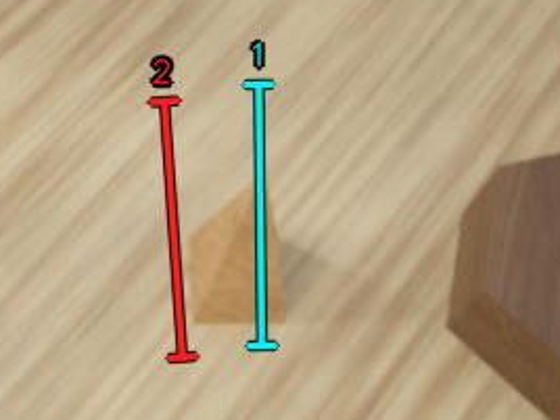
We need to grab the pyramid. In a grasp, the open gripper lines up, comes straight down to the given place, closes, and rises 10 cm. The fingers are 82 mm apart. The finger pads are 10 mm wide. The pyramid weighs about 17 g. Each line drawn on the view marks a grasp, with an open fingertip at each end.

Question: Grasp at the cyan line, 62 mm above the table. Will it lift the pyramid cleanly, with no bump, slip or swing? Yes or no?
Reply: Yes
